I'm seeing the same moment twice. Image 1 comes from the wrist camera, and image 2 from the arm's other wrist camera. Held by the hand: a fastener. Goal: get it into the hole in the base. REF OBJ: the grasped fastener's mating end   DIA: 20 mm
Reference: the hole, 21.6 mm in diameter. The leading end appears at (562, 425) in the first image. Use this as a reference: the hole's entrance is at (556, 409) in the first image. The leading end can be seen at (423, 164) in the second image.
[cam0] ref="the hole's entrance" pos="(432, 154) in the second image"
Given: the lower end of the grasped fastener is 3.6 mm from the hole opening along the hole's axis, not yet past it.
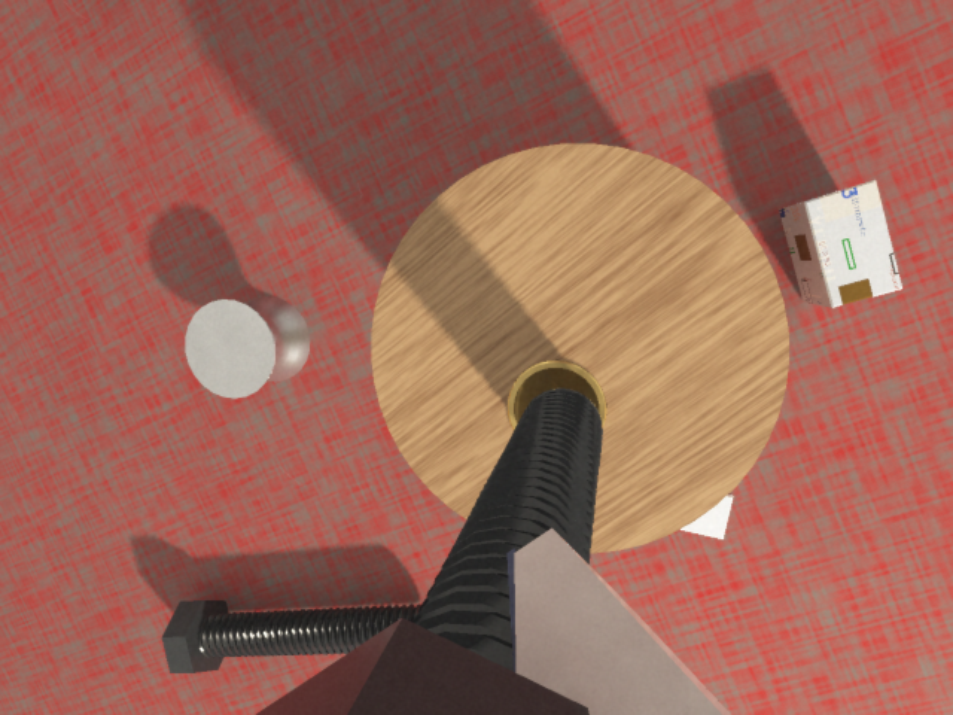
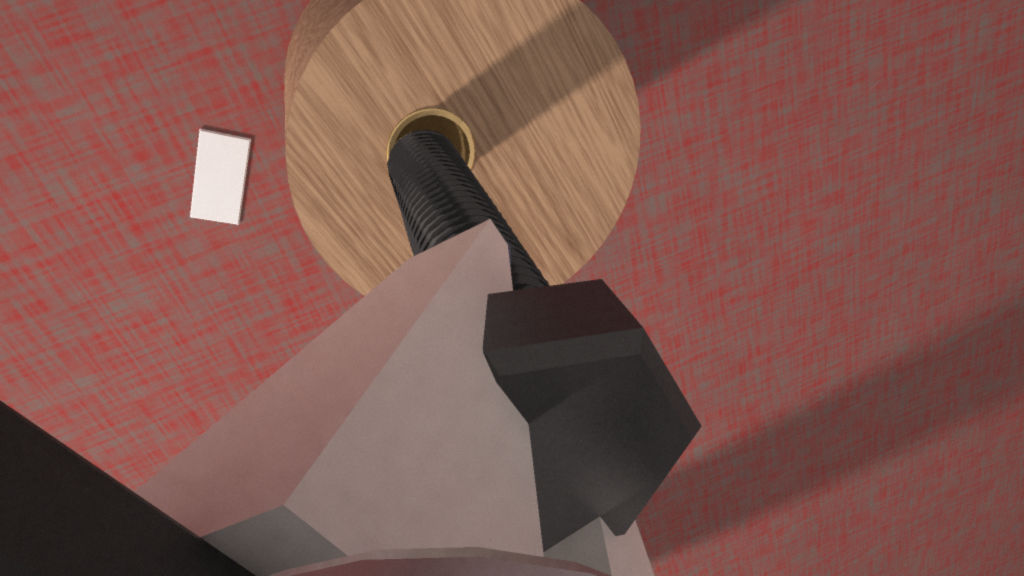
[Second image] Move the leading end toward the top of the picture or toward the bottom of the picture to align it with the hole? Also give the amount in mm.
up, 1.6 mm
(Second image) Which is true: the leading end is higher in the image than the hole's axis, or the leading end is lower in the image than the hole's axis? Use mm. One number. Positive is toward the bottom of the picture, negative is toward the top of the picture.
1.6
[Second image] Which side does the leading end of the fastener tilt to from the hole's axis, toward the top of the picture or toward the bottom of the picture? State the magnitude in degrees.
down, 1°
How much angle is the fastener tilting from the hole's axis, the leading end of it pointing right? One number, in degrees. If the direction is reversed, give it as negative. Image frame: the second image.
2
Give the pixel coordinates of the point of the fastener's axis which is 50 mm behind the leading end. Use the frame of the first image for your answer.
(536, 512)
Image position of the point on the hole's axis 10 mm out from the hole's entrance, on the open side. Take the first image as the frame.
(552, 419)
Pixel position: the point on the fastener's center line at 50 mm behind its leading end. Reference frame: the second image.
(455, 231)
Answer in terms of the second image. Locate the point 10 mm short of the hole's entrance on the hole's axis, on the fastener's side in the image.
(439, 164)
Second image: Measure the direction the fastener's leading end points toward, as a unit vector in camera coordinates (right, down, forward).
[-0.24, -0.44, 0.87]
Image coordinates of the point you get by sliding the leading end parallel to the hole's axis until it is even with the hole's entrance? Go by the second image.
(420, 160)
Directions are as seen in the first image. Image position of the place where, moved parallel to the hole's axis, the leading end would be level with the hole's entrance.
(563, 421)
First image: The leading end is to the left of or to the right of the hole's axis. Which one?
right
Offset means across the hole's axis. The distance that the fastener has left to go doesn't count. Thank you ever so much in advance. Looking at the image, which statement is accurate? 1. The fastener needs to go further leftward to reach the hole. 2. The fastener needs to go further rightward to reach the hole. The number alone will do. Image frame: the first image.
1
